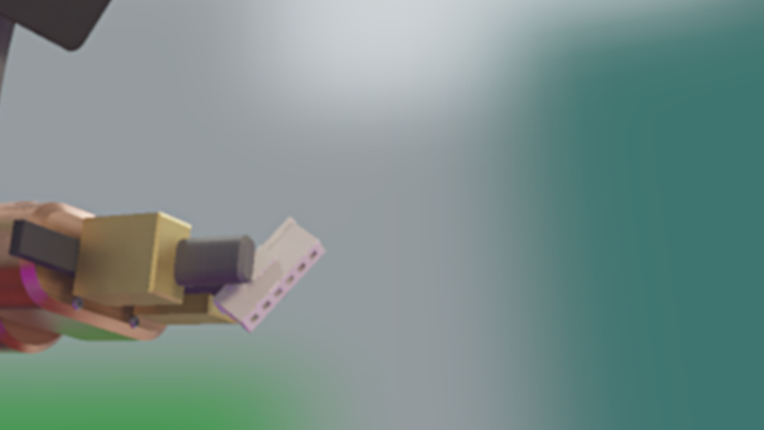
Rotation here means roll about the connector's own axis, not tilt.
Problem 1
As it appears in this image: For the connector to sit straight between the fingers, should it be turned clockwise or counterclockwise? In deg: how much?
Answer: 19° counterclockwise
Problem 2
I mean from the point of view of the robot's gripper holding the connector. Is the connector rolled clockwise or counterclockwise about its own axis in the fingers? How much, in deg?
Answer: 19° counterclockwise
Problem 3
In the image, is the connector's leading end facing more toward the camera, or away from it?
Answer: toward
